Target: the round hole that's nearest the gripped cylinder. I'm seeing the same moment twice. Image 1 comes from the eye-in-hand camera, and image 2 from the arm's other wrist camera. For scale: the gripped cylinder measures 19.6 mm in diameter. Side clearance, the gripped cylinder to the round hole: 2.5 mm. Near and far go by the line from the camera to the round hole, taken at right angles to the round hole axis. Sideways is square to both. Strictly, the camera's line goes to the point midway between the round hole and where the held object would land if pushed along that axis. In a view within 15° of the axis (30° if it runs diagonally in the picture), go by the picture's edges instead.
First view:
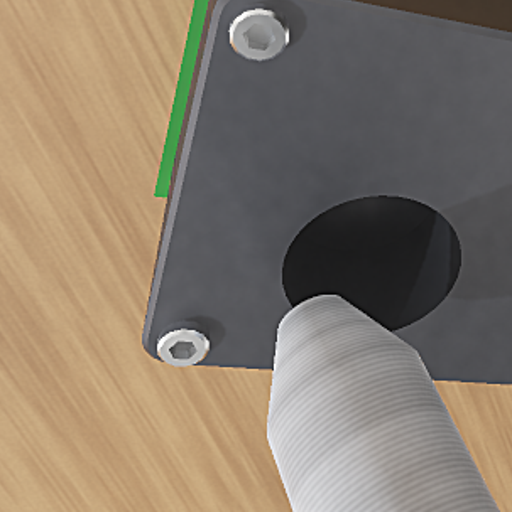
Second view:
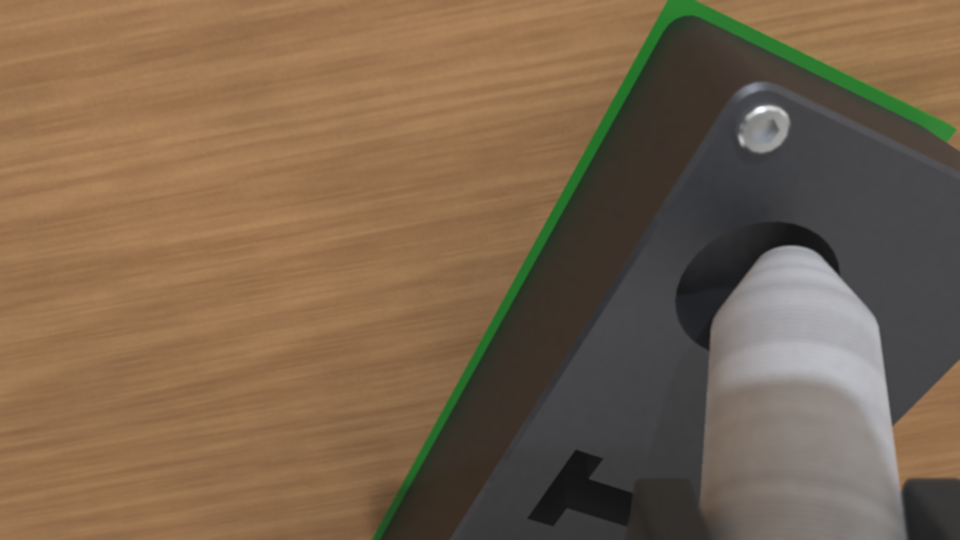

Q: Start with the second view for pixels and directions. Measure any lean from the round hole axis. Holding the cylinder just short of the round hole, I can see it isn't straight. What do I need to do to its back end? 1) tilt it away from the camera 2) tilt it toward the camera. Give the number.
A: 2
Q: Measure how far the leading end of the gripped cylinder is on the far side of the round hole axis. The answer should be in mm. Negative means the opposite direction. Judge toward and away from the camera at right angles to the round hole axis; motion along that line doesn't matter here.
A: -6.6
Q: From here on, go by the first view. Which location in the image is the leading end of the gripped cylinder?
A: (312, 318)
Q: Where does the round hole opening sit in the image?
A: (373, 268)
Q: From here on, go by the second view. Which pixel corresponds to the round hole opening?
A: (756, 293)
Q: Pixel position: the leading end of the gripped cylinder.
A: (789, 269)
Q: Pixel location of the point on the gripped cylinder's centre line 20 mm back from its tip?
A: (793, 388)
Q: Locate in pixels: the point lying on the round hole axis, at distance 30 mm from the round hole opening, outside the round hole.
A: (840, 433)
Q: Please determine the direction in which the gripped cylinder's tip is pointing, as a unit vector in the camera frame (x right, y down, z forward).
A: [0.26, -0.72, 0.65]
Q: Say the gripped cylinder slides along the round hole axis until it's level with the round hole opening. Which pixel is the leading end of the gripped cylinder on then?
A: (771, 244)
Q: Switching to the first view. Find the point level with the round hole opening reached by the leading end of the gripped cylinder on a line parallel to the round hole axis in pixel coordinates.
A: (310, 279)
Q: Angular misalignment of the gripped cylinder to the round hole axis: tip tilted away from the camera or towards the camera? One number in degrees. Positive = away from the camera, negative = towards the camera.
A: -14
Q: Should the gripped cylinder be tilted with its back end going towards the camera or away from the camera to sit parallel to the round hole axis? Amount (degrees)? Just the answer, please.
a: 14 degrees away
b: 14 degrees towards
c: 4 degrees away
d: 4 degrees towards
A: b
